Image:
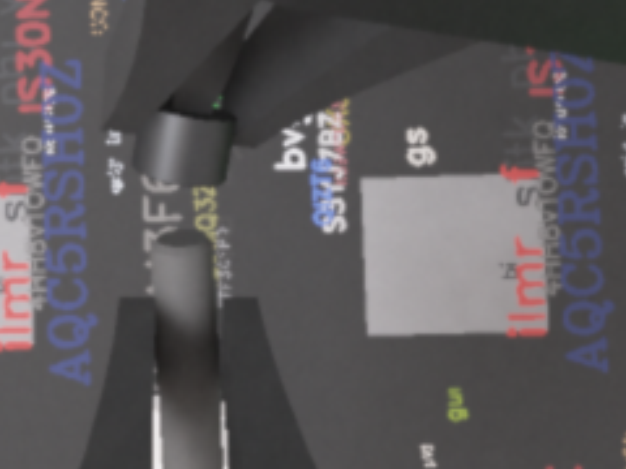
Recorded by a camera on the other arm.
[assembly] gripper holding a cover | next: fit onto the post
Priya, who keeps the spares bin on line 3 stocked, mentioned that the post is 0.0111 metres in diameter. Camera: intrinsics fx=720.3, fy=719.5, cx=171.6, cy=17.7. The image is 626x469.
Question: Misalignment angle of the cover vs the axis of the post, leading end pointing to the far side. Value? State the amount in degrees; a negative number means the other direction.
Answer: 0
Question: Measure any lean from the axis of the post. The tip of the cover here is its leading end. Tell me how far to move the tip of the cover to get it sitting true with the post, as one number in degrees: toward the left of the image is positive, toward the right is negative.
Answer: -12°
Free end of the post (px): (181, 237)
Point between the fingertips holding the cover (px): (178, 101)
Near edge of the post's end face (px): (182, 247)
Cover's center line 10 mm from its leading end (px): (188, 115)
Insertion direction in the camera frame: [0.05, 1.00, 0.05]
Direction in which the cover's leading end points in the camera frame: [-0.17, 0.98, 0.05]
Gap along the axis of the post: 11.5 mm
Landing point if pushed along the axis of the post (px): (181, 237)
